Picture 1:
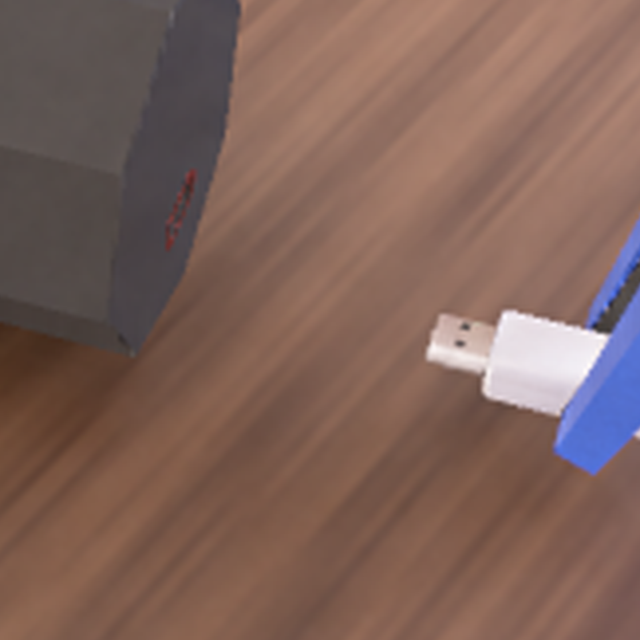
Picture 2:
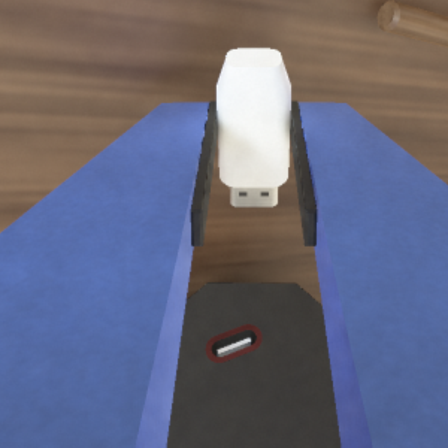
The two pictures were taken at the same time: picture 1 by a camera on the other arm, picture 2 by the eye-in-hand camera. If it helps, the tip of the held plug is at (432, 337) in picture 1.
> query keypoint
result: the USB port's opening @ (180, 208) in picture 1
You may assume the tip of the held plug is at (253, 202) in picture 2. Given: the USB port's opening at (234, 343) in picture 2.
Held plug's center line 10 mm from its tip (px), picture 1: (519, 359)
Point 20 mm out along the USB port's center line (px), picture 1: (344, 250)
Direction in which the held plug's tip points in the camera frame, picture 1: [-0.95, -0.21, 0.23]
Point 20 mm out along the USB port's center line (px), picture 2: (232, 277)
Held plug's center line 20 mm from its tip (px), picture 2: (253, 114)
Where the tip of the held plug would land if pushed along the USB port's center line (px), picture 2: (254, 313)
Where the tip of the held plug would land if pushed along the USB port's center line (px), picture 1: (165, 268)

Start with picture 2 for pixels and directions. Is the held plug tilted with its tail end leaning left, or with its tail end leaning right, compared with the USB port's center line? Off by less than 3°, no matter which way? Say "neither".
neither

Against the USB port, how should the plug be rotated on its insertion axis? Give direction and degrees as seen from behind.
Anticlockwise 22°

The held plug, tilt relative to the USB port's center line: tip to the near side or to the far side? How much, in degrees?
0°

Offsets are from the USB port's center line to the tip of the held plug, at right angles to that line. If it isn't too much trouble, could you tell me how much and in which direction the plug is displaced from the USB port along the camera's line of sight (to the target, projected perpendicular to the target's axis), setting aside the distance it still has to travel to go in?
6.0 mm away from the camera

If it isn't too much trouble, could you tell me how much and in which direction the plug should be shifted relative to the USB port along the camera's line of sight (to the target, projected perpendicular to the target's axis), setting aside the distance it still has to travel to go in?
6.0 mm toward the camera
